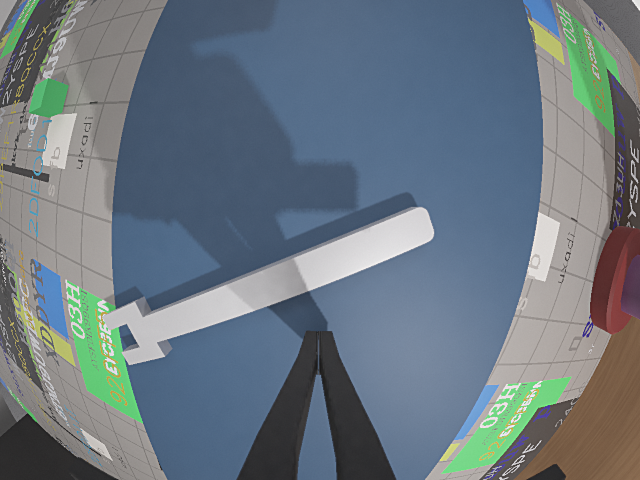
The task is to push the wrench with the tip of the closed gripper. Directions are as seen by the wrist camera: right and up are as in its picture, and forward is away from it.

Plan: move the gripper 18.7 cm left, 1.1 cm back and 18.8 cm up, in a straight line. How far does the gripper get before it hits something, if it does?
About 2.1 cm

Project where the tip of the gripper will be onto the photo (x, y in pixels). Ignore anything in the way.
(80, 57)

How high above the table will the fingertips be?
-1.1 cm

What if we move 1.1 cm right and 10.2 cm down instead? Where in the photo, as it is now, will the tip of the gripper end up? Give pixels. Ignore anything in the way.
(336, 478)

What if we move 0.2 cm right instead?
(322, 340)

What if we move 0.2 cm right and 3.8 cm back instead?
(323, 382)
